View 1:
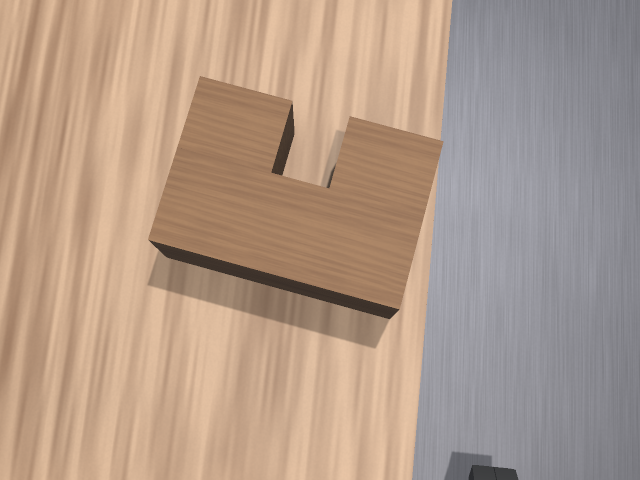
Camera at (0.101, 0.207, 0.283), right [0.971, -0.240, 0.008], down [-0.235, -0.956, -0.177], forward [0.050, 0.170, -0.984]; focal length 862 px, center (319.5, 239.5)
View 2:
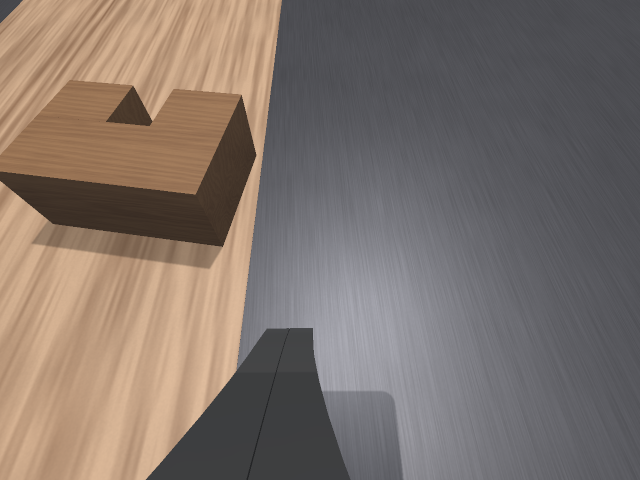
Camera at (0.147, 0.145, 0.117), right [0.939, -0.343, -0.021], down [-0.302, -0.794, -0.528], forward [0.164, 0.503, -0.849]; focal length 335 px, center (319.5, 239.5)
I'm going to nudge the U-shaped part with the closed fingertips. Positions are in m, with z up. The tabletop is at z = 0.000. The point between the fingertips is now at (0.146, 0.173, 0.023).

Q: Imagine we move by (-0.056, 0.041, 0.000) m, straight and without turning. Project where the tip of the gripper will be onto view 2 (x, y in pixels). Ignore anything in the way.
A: (81, 275)

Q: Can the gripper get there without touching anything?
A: Yes

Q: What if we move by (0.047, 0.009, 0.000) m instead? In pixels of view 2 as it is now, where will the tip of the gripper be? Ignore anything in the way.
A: (424, 257)

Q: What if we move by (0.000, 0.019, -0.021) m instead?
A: (280, 302)

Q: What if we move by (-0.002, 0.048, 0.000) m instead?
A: (243, 208)
